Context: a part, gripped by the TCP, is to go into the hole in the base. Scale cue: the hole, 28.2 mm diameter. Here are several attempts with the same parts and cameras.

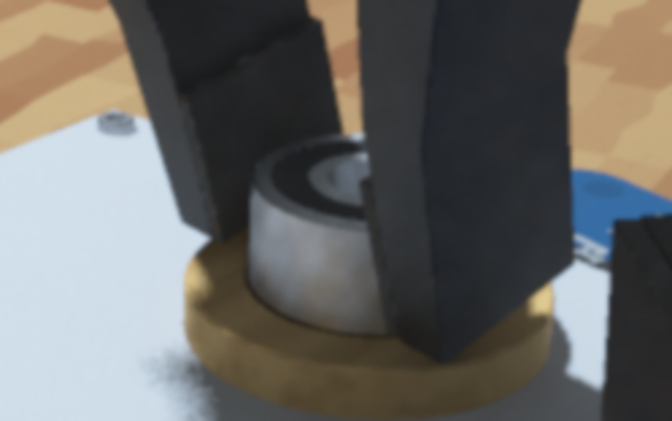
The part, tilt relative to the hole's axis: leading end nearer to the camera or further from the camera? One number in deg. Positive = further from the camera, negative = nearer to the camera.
0
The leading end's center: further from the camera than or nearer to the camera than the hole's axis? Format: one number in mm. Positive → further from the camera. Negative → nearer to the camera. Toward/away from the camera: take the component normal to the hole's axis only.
-0.1

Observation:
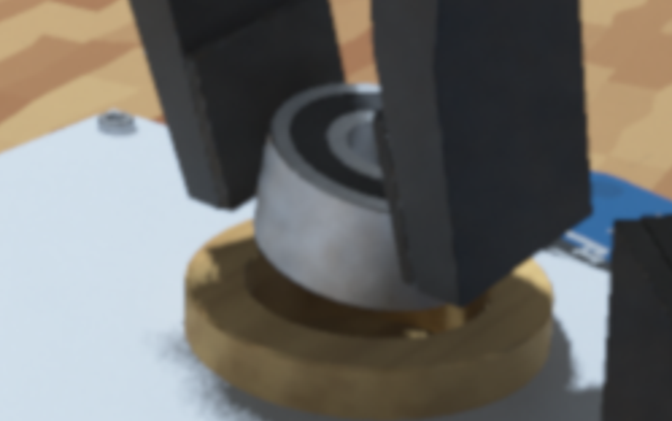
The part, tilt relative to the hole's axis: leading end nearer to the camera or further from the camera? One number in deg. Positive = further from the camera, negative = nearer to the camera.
8
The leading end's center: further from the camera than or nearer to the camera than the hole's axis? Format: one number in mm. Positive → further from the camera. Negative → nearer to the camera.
-0.1

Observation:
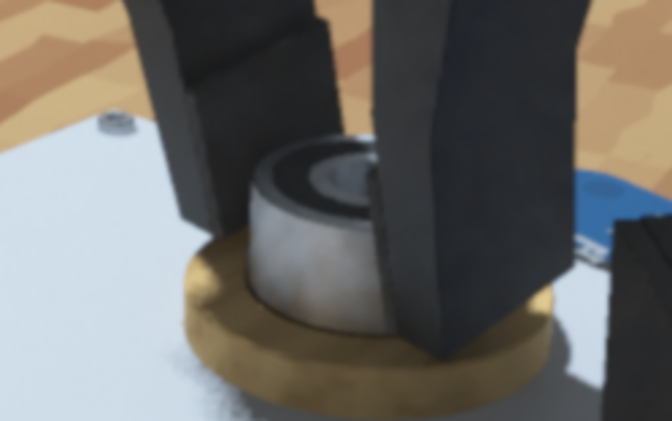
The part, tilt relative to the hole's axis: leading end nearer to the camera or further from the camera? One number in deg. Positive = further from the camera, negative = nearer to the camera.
0
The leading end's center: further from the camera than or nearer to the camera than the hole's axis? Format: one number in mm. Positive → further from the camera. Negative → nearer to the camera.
0.0

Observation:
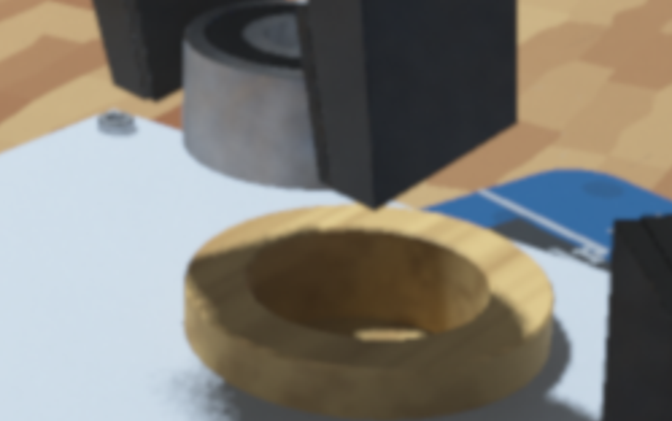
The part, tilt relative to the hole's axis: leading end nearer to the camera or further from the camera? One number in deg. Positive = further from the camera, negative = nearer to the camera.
0
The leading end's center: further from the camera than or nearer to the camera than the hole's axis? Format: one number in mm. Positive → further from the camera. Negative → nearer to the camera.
-1.3

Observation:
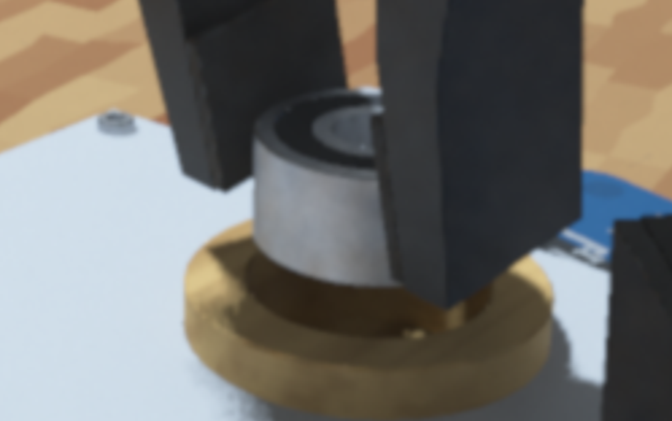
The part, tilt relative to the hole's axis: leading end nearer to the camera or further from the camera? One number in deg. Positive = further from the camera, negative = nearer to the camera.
0
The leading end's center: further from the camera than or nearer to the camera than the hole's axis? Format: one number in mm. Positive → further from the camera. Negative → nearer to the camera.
0.0

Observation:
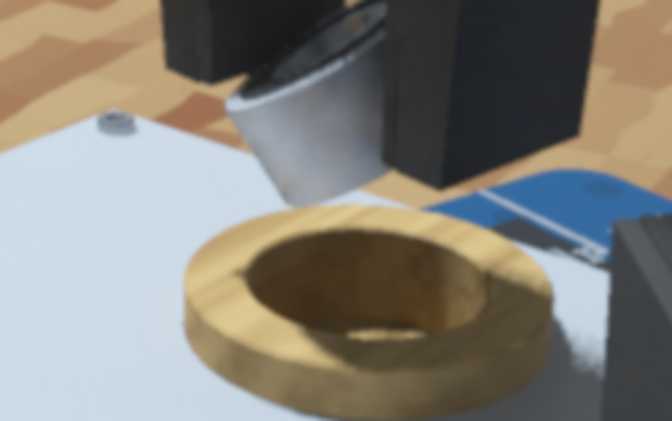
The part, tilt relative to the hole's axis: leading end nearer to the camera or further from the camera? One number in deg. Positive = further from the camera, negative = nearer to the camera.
-5
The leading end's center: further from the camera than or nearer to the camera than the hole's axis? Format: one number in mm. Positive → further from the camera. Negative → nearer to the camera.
-2.6

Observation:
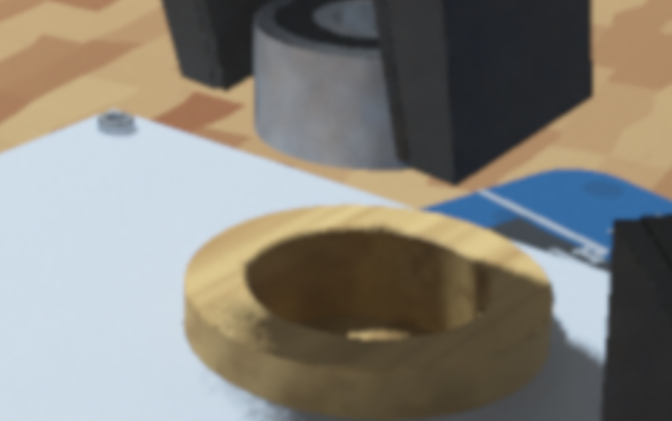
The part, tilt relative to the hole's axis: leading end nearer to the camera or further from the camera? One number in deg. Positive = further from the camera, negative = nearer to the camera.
-1
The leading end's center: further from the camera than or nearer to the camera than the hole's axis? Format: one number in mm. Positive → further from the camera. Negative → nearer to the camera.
0.2
